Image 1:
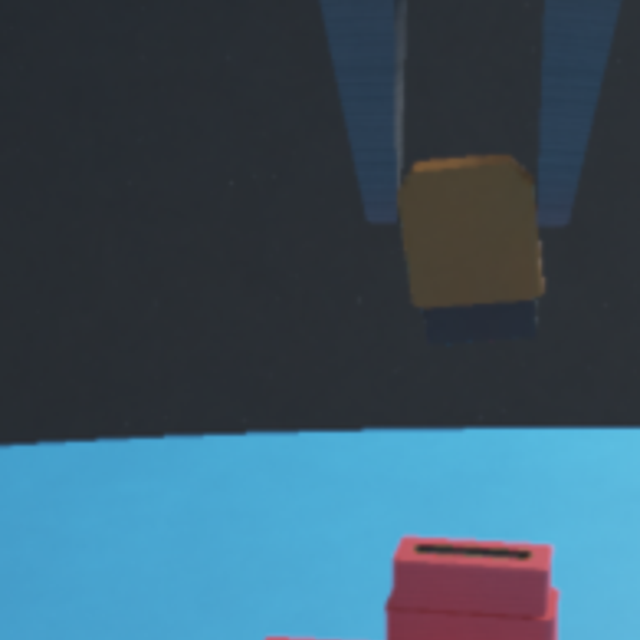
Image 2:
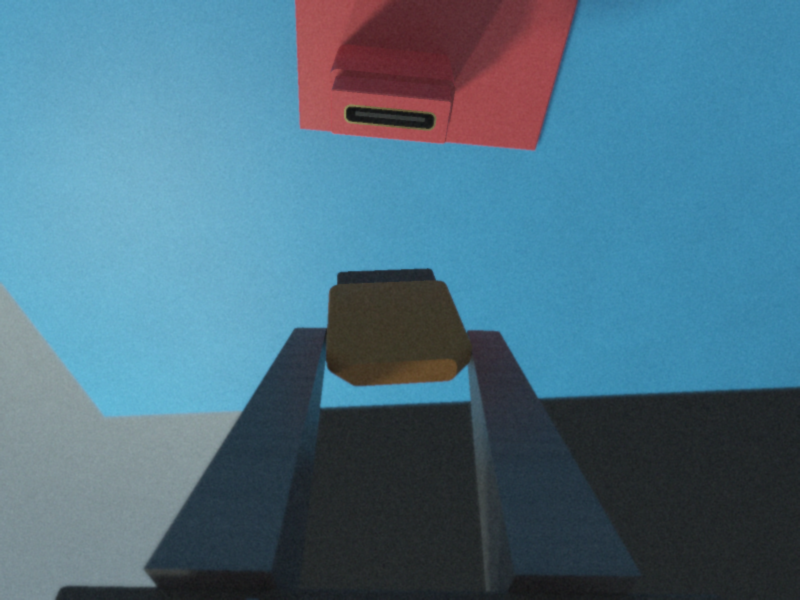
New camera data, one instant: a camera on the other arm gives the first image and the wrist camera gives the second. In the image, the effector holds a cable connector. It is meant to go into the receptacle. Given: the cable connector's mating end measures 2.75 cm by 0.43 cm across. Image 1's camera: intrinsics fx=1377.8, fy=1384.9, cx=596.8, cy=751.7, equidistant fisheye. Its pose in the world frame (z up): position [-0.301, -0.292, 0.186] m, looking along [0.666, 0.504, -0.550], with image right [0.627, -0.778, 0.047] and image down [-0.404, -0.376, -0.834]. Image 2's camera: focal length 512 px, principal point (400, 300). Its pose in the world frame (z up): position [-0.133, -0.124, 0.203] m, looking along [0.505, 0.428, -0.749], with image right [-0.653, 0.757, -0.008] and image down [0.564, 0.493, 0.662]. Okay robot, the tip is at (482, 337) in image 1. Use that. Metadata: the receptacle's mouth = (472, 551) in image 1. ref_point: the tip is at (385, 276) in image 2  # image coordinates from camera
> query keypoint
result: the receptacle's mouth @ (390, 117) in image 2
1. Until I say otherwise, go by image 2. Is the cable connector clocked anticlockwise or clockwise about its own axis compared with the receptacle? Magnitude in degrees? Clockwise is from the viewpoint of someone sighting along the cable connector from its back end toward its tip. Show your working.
Across its tip, its midline runs from (337, 278) to (432, 274)
Matched to the receptacle, that would run from (337, 274) to (432, 277)
So it's rolled about 4° anticlockwise
=> 4° anticlockwise
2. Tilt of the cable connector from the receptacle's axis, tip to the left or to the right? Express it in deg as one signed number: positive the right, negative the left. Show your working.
Tip at (385, 276)
30 mm back along its center line: (395, 330)
If it were straight, that would be at (381, 354)
The difference has a component of 11.9 px to the right
At about 4.2 px/mm, that's 11.9 / 4.2 = 2.8 mm
Its back end leans asin(2.8 / 30) = 5° that way, so its tip points to the left
=> -5
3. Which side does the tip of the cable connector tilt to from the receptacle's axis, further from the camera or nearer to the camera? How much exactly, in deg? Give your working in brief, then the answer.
If it were straight, the cable connector would be seen about 39° from end-on
It's seen about 25° from end-on
Its back end leans 39 - 25 = 14° nearer to the camera, so its tip points further from the camera
=> 14° further
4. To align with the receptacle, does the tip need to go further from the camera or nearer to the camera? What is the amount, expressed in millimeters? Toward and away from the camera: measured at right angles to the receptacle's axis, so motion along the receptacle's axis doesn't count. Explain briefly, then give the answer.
Image 2: tip at (385, 276), receptacle at (390, 117)
Image 1: tip at (482, 337), receptacle at (472, 551)
Let g be the gap along the axis, d the offset away from image 2's camera, and s the offset to the right in image 2
s ≈ 1.0 mm
In image 2 it looks 42.8 mm out along the axis: 0.37 g + 0.93 d - 0.01 s = 42.8
In image 1 it looks 52.8 mm out along the axis: 0.9 g + 0.42 d + 0.04 s = 52.8
Solving: g = 45.6 mm, d = 27.9 mm
=> 27.9 mm nearer
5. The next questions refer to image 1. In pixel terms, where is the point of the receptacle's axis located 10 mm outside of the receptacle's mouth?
(473, 513)
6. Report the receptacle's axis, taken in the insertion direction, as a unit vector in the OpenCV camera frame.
[-0.05, 0.83, 0.55]
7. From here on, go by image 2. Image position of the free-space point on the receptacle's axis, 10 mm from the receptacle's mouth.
(389, 130)
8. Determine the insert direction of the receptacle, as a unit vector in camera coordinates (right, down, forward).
[0.01, -0.66, 0.75]
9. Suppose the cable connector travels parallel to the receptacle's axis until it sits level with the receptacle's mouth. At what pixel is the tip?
(389, 195)
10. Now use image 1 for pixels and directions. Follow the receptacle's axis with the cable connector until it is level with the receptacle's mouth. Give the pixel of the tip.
(480, 505)
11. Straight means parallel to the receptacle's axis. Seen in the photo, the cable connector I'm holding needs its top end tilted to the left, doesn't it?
No
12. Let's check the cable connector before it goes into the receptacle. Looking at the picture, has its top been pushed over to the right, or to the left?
Left
